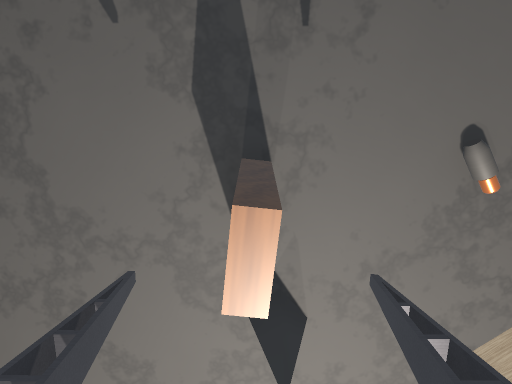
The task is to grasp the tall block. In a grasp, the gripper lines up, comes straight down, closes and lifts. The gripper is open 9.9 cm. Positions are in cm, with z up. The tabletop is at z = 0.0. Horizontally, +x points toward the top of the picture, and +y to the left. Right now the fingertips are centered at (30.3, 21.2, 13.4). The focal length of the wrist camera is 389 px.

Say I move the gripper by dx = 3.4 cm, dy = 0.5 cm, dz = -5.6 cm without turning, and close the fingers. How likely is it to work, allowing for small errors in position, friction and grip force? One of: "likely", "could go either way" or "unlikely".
could go either way
